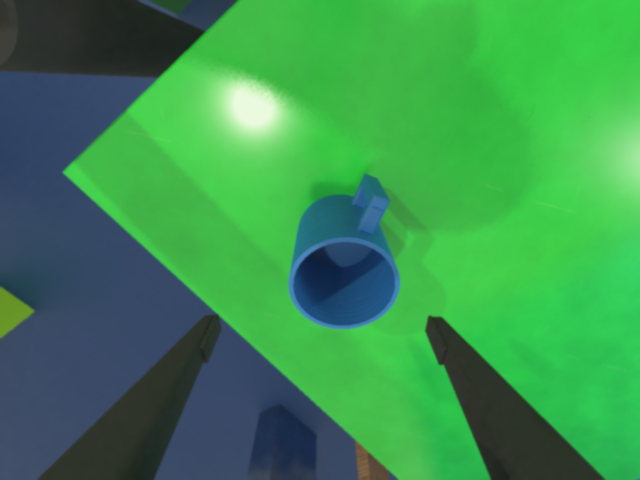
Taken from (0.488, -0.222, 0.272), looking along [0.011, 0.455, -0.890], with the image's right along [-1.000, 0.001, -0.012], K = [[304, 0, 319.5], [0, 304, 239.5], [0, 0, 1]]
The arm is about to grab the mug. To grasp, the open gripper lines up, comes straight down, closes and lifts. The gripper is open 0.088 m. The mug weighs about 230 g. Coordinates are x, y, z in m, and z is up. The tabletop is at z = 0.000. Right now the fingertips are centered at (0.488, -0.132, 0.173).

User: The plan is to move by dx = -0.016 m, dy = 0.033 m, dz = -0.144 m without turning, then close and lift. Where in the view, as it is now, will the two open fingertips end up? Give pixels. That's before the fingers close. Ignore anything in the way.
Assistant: (292, 238) and (390, 239)

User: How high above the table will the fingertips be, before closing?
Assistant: 0.028 m

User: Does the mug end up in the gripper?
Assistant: Yes.

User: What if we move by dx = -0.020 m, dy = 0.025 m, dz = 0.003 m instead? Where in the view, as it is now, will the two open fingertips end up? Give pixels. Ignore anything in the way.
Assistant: (270, 367) and (463, 369)

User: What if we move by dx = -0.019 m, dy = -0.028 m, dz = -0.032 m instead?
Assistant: (271, 230) and (454, 231)

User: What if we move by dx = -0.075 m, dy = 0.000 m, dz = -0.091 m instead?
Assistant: (368, 231) and (496, 231)

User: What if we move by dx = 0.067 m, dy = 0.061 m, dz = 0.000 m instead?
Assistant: (111, 410) and (279, 412)
